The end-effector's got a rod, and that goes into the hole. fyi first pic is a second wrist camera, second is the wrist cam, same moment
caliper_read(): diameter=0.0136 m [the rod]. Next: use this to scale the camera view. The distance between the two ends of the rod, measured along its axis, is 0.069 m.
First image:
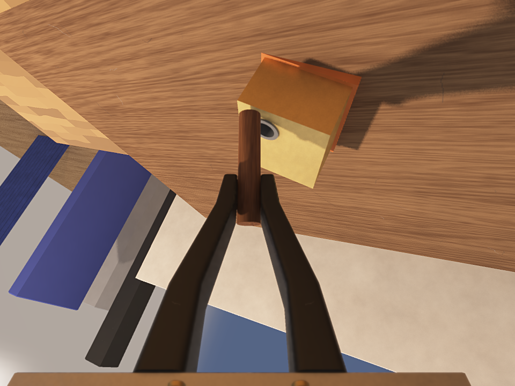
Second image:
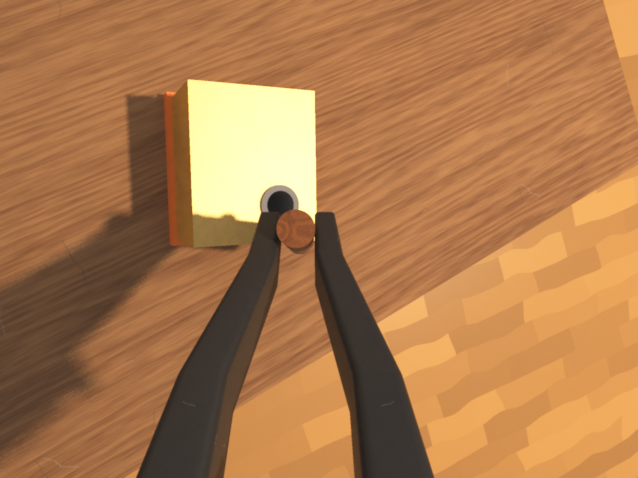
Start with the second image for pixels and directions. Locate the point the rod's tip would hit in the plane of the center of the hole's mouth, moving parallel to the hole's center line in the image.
[296, 239]

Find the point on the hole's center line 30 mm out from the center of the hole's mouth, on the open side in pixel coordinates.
[306, 205]

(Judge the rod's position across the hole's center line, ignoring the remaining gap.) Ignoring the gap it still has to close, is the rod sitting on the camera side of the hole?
No

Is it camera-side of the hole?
No.

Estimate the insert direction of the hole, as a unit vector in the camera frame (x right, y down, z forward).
[-0.43, -0.07, 0.90]

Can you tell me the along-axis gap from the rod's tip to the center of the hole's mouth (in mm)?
4.7

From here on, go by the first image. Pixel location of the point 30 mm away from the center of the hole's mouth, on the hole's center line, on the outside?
[244, 165]

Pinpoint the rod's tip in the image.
[249, 114]

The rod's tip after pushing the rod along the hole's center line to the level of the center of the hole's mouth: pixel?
[253, 109]

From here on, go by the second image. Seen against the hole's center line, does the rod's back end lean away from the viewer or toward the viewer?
Toward

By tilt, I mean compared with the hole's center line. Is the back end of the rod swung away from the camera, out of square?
No

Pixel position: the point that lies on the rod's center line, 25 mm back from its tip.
[299, 237]

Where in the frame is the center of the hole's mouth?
[280, 205]

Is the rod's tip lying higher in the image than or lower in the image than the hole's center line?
Lower

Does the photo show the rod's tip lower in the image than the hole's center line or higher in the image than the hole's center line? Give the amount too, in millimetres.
16.4 mm lower

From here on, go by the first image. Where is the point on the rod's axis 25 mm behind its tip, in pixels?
[249, 151]

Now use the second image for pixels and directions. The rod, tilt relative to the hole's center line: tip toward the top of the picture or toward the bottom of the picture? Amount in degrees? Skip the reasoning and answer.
5° down

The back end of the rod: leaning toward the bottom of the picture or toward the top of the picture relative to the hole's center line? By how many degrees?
5° up

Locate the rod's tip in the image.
[300, 240]

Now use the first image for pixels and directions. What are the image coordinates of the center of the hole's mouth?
[264, 130]
